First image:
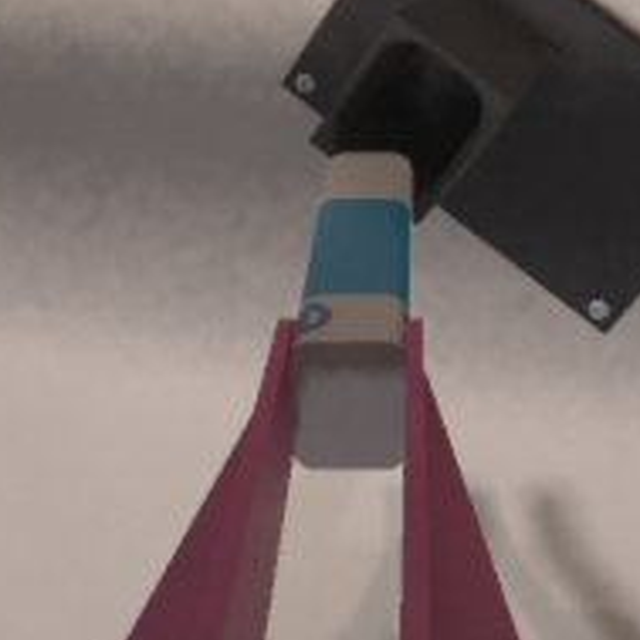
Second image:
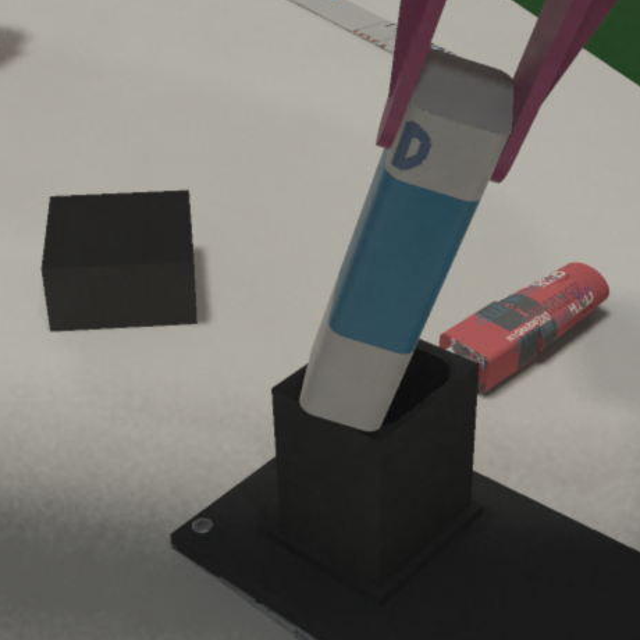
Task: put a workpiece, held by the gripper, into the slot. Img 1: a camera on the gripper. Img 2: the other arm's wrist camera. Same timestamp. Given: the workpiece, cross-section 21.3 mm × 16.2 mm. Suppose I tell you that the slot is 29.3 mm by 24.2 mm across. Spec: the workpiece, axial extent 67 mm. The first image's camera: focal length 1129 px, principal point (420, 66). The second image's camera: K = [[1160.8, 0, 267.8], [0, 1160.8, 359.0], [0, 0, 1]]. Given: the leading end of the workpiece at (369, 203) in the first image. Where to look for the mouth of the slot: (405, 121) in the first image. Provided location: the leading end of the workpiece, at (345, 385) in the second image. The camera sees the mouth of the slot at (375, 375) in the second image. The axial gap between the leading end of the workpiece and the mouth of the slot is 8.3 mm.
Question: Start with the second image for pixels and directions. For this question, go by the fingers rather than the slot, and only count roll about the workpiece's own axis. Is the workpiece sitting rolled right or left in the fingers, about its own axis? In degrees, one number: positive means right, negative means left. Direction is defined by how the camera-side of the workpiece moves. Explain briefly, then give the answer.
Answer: Across its tip, its midline runs from (305, 373) to (385, 397)
Square in the fingers, that would run from (305, 373) to (385, 397)
So it's rolled about 0°
So: 0

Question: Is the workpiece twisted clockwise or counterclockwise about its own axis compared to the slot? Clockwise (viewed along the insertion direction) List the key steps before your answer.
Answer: Across its tip, its midline runs from (305, 373) to (385, 397)
Matched to the slot, that would run from (315, 360) to (376, 410)
So it's rolled about 33° counterclockwise
So: counterclockwise

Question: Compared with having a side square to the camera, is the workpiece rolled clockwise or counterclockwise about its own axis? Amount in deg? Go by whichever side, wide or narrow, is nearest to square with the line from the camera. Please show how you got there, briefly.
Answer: Across its tip, its midline runs from (305, 373) to (385, 397)
Square to the camera, that would run from (306, 369) to (384, 401)
So it's rolled about 7° counterclockwise
So: counterclockwise, 7°

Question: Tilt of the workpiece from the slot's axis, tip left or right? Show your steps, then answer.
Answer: Tip at (345, 385)
50 mm back along its center line: (429, 176)
If it were straight, that would be at (340, 148)
The difference has a component of 87.8 px right
At about 5.98 px/mm, that's 87.8 / 5.98 = 14.7 mm
Its tail end leans asin(14.7 / 50) = 17° that way, so its tip points left
So: left

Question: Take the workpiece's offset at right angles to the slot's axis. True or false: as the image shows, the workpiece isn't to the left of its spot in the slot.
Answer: False

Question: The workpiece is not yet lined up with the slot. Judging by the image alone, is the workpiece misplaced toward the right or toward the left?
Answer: Toward the left

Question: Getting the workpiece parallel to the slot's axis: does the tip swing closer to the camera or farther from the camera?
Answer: closer

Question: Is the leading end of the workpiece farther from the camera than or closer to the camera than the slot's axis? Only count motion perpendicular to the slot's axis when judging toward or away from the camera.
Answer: closer

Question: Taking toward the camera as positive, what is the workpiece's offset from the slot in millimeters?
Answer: 14.5 mm
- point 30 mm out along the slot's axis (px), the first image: (350, 165)
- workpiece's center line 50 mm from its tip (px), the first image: (355, 342)
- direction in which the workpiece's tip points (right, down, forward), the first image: [0.00, -0.31, 0.95]
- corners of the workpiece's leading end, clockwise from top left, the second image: (313, 338), (390, 362), (379, 435), (297, 410)
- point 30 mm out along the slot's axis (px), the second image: (375, 250)
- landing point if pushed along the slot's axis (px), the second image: (346, 419)
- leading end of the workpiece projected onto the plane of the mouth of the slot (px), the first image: (383, 190)

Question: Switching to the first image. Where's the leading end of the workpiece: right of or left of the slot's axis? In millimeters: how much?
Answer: left, 4.7 mm

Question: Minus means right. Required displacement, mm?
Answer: -4.7 mm
